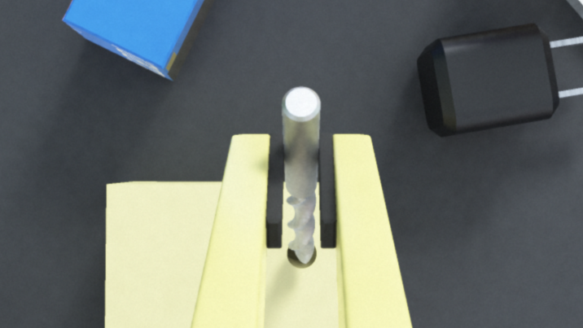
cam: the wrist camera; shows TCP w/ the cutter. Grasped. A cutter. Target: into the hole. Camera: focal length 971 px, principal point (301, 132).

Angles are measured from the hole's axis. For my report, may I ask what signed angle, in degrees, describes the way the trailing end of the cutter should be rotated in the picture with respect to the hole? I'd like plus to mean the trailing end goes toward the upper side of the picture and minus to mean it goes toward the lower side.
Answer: -21.4°

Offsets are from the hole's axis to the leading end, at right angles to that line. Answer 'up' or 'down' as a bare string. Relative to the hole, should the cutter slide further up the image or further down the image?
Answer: down

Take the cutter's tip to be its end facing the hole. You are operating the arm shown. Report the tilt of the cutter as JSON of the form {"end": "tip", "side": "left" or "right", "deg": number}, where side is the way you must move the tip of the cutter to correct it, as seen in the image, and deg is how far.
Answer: {"end": "tip", "side": "left", "deg": 2.5}

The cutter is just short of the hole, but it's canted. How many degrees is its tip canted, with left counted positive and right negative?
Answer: -2.5°

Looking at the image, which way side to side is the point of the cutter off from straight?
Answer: Right
